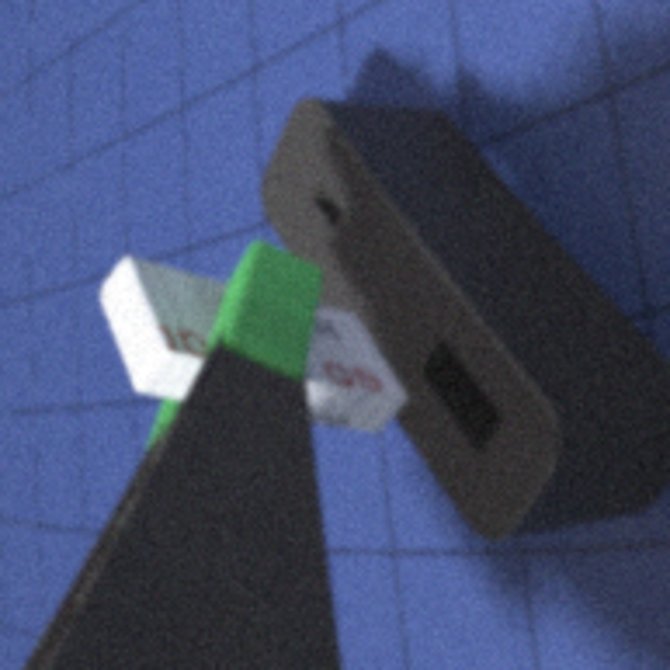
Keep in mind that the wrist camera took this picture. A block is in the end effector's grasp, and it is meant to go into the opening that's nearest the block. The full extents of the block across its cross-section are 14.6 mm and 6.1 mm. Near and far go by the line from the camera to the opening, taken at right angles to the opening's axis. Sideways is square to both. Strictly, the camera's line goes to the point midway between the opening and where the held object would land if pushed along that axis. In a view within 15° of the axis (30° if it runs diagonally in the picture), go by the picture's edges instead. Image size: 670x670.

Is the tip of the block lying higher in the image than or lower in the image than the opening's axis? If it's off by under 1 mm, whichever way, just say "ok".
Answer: Higher

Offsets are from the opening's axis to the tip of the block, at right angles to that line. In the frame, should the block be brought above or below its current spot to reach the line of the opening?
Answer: Below

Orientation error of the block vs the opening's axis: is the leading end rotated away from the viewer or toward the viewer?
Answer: Away

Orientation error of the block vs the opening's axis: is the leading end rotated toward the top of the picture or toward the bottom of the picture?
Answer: Down

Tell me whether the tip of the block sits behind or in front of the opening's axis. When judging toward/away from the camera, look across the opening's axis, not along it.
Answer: In front

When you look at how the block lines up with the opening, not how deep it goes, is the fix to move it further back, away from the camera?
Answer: Yes

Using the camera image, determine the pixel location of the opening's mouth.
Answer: (460, 395)

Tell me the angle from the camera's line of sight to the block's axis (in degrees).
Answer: 49

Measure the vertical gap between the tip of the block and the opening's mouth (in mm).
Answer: 14
